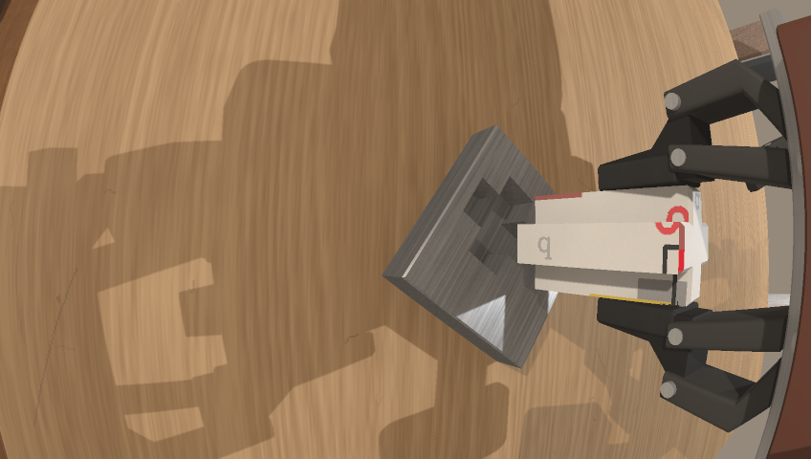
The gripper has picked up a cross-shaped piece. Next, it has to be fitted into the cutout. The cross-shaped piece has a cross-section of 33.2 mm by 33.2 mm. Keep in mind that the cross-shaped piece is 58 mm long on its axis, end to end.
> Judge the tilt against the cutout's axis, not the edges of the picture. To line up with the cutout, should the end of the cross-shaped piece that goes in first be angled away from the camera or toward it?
away
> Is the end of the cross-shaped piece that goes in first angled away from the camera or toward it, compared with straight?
toward
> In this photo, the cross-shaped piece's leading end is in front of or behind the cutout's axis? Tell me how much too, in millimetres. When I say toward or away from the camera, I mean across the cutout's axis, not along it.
behind, 9.1 mm
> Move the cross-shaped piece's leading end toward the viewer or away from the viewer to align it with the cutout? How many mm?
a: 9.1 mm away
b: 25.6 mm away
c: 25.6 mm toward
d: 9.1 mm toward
d
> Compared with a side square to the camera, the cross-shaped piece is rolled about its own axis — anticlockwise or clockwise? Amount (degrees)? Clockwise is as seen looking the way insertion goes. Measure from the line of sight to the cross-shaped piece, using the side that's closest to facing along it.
anticlockwise, 3°
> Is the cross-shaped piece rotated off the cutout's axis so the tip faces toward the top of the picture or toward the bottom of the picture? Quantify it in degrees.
up, 4°
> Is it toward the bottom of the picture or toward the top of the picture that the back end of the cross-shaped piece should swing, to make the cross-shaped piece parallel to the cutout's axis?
up
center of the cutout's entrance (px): (503, 224)
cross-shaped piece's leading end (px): (543, 242)
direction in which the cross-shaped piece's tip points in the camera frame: [-0.54, 0.00, 0.84]
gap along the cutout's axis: 11.6 mm
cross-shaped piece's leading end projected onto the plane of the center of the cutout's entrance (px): (522, 243)
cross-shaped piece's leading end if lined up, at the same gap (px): (525, 222)
